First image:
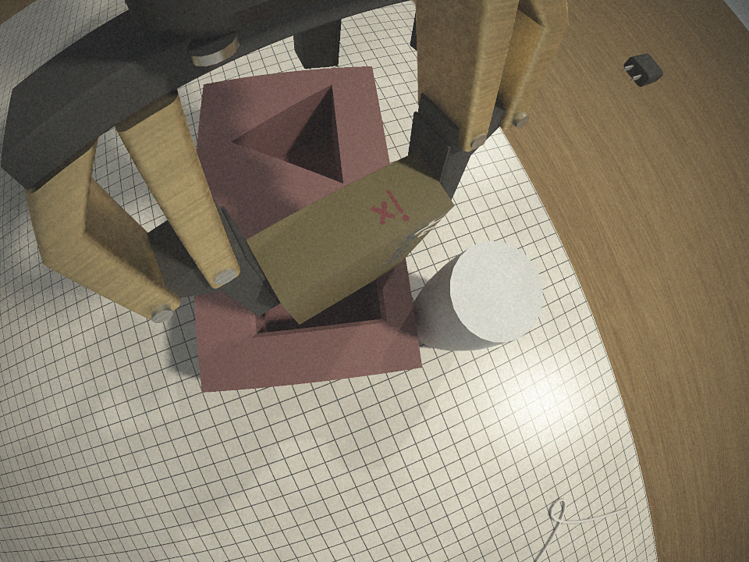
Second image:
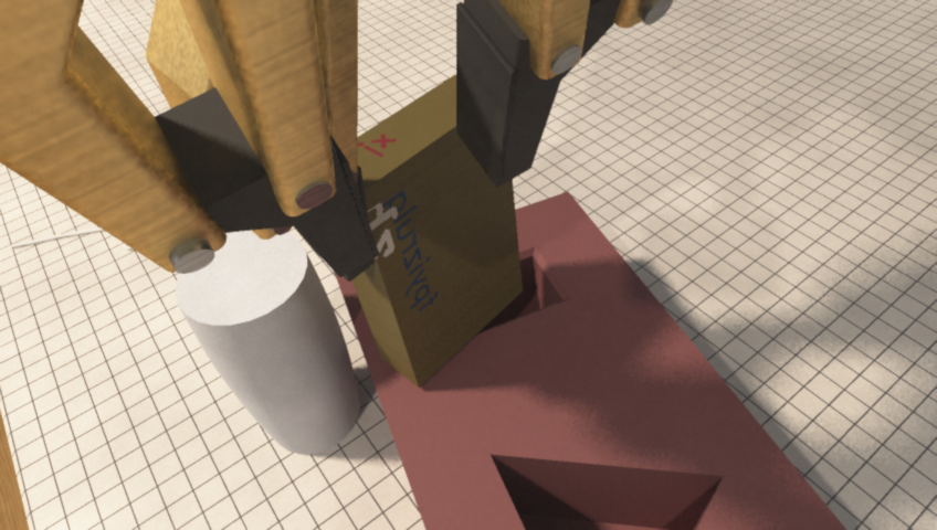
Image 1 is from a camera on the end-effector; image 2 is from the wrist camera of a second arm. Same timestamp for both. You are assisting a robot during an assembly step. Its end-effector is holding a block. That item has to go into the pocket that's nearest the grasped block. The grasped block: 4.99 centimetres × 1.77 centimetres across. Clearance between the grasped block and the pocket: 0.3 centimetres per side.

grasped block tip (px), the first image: (338,278)
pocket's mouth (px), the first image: (315,299)
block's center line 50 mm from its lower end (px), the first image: (346,248)
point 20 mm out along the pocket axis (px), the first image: (312,290)
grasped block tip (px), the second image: (454,323)
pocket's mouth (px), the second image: (476,299)
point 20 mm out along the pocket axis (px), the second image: (472,261)
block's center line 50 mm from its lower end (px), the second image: (429,212)
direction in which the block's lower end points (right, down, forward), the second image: [0.12, 0.69, 0.72]
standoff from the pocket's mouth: 2 mm
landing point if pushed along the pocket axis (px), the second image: (455,327)
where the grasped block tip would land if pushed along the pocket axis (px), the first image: (338,279)
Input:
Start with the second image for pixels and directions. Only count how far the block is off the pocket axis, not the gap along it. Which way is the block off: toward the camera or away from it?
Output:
Toward the camera, 11 mm.
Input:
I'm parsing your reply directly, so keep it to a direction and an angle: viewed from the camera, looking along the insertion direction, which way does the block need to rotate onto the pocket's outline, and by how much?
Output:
clockwise 24°
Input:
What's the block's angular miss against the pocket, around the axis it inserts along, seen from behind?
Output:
24 degrees counterclockwise
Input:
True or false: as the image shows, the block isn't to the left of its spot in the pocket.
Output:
False
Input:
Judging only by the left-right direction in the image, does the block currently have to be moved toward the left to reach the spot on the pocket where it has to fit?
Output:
No
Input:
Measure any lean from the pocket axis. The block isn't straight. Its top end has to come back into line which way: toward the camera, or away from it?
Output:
toward
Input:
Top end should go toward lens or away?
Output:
toward
